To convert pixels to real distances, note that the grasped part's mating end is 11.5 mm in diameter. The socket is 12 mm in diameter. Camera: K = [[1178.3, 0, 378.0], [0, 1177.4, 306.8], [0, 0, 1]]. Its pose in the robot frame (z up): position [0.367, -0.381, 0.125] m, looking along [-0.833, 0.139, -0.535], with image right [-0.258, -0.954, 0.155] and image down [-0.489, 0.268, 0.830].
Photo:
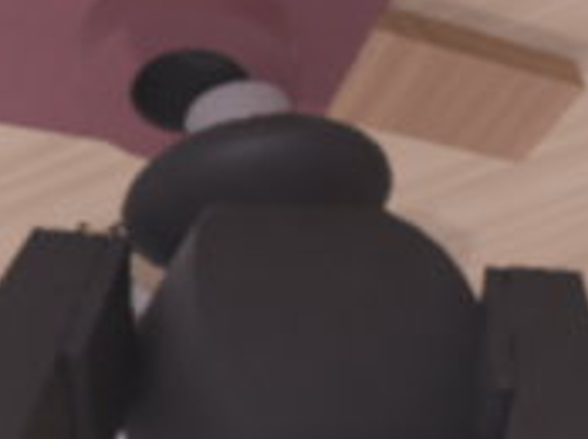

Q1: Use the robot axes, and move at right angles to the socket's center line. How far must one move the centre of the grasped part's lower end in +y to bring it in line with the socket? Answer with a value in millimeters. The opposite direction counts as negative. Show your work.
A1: Move right ≈ -4.8 mm, along [-0.30, -0.95, 0.00]
Move away from the camera ≈ -2.3 mm, along [-0.95, 0.30, 0.00]
y: -4.8 × -0.95 + -2.3 × 0.3 = 3.9 mm
Answer: 3.9

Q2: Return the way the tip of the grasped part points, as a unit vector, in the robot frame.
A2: [0.18, 0.04, -0.98]

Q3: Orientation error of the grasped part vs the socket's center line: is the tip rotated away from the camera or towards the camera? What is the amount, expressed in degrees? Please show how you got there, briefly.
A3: Tip at (238, 112)
30 mm back along its center line: (296, 364)
If it were straight, that would be at (267, 347)
The difference has a component of 25.3 px away from the camera
At about 5.3 px/mm, that's 25.3 / 5.3 = 4.8 mm
Its back end leans asin(4.8 / 30) = 9° that way, so its tip points towards the camera
Answer: towards, 9°

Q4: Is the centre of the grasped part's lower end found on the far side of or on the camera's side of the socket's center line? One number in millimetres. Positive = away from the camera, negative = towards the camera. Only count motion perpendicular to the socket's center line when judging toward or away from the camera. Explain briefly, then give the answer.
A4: Tip at (238, 112), socket at (191, 93)
Gap along the axis ≈ 1.1 mm
Pushed straight in, it lands at (237, 104)
Its miss has a component of 14.7 px away from the camera
Scale that way ≈ 6.48 px/mm
Offset = 14.7 / 6.48 = 2.3 mm
Answer: 2.3

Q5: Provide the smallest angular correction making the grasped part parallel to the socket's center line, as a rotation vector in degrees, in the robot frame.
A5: [-2, 10, 0]

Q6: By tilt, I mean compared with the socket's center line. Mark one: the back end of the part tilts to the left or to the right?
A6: right

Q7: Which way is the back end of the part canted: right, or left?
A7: It's canted right.
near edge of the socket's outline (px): (185, 52)
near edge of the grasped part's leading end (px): (237, 82)
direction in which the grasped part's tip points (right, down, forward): [-0.23, -0.89, 0.38]
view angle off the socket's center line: 46°
